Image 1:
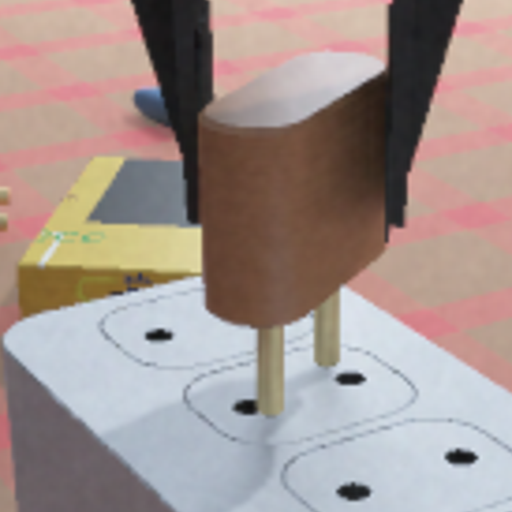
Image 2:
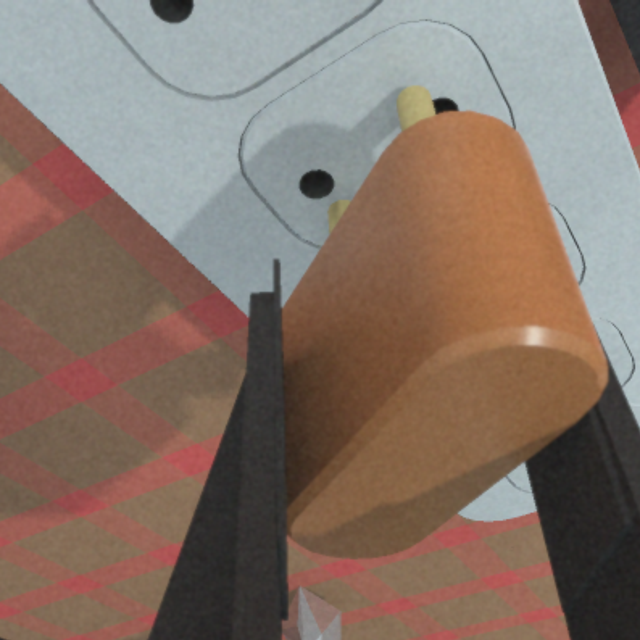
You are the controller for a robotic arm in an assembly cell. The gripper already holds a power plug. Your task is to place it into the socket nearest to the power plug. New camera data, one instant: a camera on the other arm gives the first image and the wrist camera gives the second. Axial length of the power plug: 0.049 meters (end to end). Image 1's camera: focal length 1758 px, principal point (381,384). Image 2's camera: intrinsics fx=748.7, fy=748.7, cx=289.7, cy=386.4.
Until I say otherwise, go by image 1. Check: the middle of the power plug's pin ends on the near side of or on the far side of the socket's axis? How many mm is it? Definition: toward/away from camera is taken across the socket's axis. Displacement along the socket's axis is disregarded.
0.2 mm to the near side

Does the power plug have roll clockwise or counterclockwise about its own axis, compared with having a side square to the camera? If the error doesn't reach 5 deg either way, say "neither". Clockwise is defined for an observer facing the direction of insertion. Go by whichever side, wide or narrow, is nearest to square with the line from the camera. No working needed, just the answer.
Clockwise

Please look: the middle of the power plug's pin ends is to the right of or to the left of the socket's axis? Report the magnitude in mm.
0.1 mm left

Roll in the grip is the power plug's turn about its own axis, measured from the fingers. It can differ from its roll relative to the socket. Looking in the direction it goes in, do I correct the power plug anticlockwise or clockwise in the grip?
anticlockwise

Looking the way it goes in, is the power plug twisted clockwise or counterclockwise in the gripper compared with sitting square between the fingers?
It's twisted clockwise in the gripper.

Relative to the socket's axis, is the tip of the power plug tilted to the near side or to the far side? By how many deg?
0 deg

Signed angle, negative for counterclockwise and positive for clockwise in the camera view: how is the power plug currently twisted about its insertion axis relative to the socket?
-31°

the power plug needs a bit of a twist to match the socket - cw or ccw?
cw

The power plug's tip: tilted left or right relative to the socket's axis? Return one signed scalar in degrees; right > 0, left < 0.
0
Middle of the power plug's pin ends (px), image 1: (299,386)
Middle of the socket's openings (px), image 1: (300,392)
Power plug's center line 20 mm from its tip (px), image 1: (298,271)
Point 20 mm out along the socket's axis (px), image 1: (299,277)
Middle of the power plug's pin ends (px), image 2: (375,158)
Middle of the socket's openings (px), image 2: (375,151)
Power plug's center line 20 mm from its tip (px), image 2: (391,259)
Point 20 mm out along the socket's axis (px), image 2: (390,250)
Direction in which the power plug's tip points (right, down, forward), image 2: [-0.02, -0.79, 0.61]
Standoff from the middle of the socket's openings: 1.2 mm
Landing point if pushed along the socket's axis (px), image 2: (374,152)
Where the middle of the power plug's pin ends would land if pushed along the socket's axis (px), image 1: (299,393)

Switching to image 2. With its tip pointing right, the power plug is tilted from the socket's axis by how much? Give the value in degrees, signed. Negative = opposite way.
0
